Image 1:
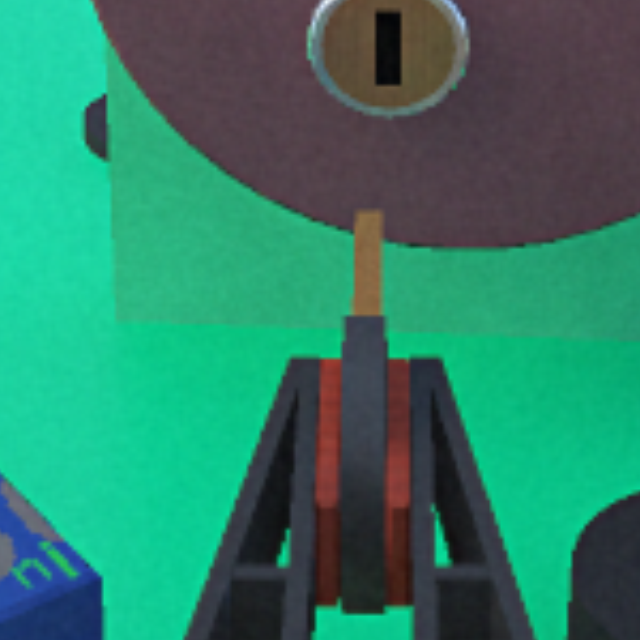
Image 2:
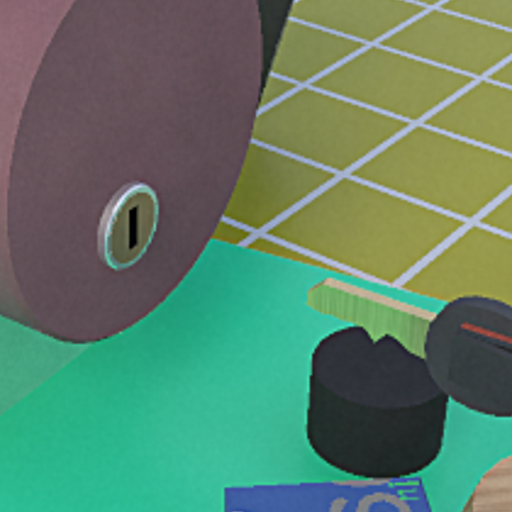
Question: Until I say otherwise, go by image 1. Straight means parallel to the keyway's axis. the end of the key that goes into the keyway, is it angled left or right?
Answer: left
